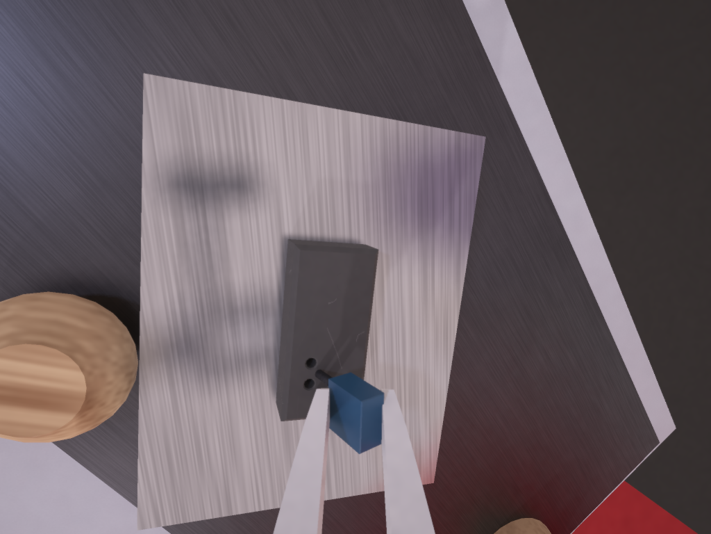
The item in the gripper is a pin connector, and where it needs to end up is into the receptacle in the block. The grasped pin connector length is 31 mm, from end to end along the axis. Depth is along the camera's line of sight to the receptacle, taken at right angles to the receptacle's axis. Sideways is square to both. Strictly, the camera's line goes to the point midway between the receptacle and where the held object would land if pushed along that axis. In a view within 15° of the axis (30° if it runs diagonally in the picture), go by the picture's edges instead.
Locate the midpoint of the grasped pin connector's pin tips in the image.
(318, 384)
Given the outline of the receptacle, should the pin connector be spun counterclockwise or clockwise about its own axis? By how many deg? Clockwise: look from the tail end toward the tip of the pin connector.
4° clockwise
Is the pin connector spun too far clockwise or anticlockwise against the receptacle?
anticlockwise
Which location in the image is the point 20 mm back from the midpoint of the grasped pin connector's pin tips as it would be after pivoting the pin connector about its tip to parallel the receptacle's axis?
(333, 413)
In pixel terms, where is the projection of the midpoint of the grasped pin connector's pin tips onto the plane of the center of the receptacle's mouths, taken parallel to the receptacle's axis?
(318, 383)
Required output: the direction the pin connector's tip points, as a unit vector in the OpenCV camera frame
[-0.60, -0.15, 0.79]
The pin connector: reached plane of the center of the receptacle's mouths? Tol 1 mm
Yes
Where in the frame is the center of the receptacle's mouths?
(310, 373)
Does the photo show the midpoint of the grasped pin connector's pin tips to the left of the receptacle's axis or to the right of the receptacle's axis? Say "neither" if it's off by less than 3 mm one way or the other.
neither
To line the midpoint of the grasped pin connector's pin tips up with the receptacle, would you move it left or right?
Left
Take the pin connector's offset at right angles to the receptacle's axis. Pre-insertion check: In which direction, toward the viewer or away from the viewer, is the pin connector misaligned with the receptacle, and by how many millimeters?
Away from the viewer, 5 mm
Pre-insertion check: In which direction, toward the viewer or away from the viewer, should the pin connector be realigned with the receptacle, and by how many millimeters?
Toward the viewer, 5 mm
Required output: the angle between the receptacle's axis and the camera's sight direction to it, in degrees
29
